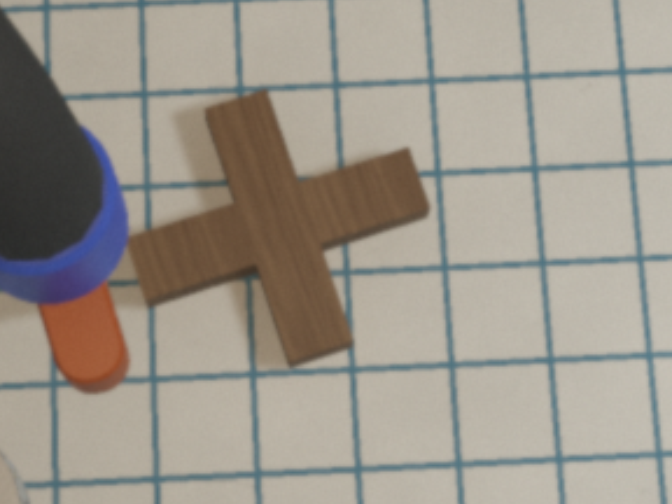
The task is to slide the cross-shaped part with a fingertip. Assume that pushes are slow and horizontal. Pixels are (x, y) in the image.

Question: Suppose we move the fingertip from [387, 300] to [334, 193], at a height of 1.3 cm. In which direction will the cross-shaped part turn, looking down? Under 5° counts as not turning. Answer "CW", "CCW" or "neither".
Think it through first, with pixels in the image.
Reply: In the image, it goes mostly up.
The center of mass is at [278, 227].
The push's line passes right of the center of mass.
Pushing up, right of the center of mass, turns it counterclockwise.
Answer: CCW
